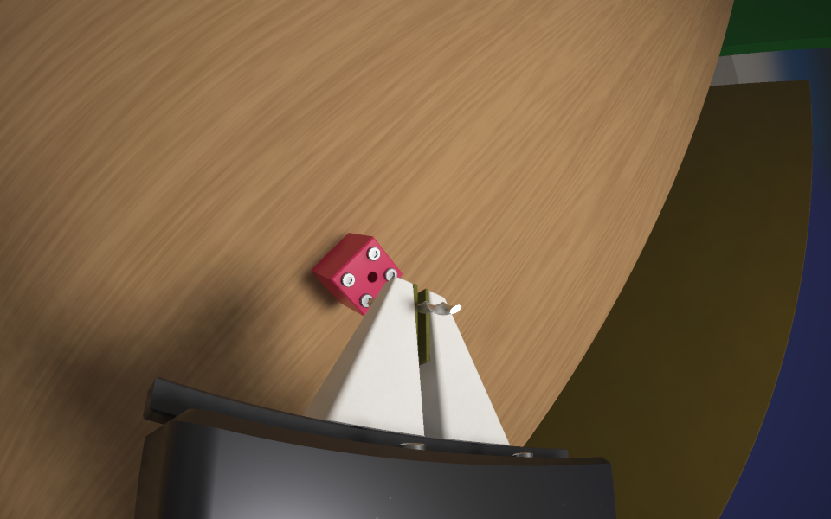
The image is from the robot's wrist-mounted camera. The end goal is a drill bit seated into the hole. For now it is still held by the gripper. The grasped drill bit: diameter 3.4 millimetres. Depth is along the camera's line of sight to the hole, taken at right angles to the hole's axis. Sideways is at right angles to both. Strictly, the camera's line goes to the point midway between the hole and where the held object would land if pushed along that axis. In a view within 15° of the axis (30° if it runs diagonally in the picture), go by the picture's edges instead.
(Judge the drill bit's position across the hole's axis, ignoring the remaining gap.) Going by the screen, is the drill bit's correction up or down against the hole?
The correction is up on the screen.
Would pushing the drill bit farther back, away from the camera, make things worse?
No
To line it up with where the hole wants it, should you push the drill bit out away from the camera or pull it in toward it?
Push out
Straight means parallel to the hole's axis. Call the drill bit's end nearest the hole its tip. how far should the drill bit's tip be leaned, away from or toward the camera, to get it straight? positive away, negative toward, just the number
-7.2°
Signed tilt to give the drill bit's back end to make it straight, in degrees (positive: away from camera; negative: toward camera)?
+7.2°
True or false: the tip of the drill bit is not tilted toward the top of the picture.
True
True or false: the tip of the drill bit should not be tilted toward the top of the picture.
False
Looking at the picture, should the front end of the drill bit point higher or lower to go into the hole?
higher
